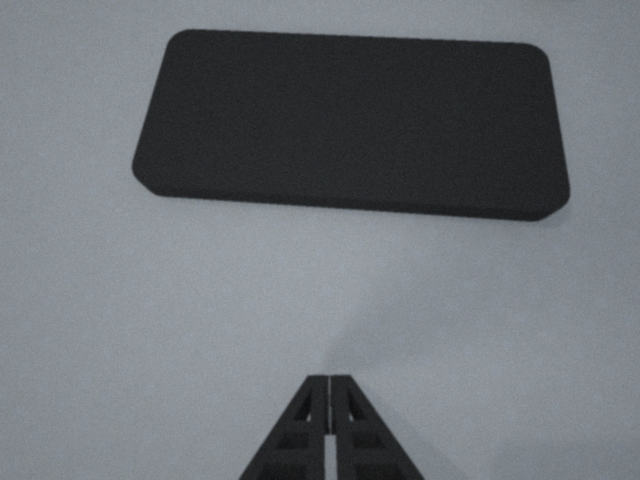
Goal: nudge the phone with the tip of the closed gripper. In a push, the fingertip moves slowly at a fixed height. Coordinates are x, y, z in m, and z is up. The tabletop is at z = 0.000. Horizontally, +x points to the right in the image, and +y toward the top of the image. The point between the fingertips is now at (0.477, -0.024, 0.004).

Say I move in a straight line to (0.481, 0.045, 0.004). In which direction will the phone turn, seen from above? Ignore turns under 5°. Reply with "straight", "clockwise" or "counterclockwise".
straight

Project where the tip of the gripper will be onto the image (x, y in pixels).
(340, 154)
